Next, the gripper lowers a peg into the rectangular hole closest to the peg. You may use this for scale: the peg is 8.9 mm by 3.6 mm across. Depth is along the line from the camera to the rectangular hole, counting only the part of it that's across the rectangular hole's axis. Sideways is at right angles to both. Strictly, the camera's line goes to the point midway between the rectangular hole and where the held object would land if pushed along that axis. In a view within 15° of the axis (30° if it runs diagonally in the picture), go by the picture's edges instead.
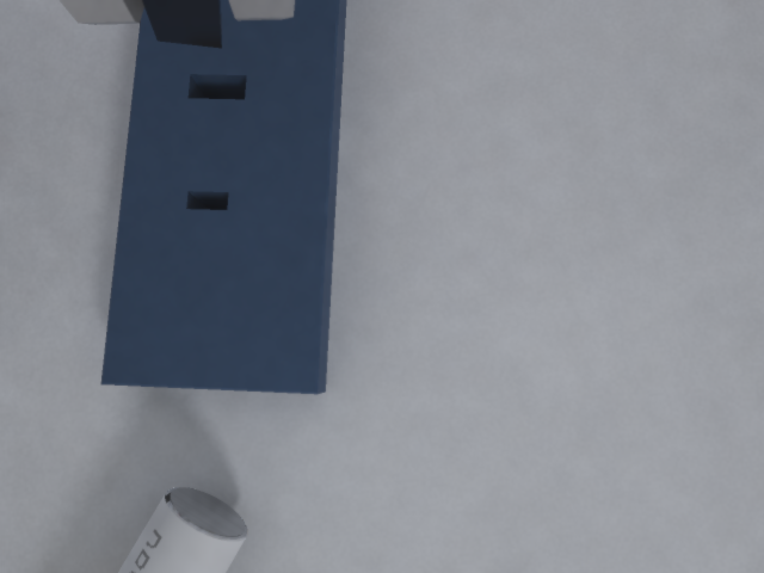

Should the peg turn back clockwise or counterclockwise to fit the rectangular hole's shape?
clockwise

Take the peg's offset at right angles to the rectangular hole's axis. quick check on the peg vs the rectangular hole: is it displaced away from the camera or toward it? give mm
away from the camera, 1.6 mm

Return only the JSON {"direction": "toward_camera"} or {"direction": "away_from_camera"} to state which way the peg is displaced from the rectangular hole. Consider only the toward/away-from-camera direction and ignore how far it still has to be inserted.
{"direction": "away_from_camera"}

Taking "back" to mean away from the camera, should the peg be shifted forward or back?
forward

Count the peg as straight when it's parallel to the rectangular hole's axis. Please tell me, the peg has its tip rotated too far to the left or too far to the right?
Too far to the left.

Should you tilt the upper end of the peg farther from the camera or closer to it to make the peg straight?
farther

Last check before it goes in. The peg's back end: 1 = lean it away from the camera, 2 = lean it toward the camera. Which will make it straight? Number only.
1
